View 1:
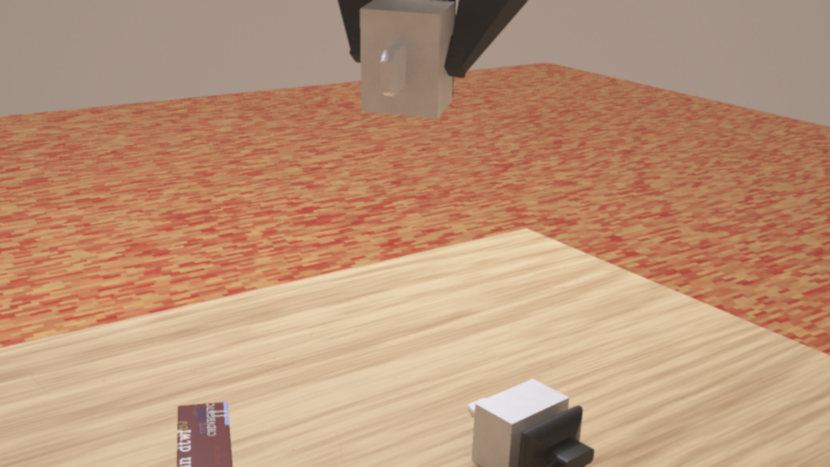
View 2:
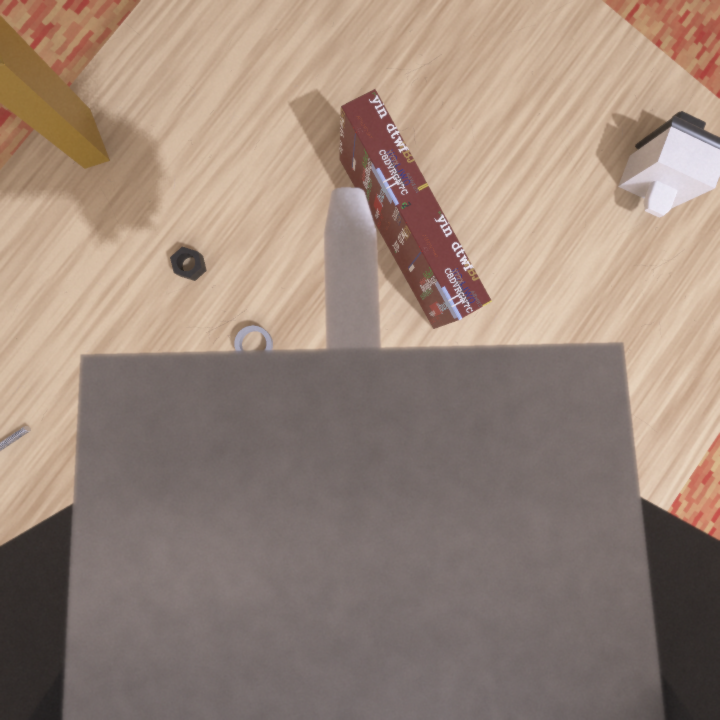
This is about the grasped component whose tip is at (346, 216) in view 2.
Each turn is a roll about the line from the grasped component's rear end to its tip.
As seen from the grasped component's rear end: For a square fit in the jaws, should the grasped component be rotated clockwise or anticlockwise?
Anticlockwise
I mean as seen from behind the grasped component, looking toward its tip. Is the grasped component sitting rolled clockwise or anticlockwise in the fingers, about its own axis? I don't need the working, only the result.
Clockwise
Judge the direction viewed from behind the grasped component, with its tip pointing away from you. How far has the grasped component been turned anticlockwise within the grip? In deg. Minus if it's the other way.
-3.1
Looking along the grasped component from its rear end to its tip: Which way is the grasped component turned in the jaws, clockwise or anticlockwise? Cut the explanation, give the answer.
Clockwise
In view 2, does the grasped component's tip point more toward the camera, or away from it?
Away
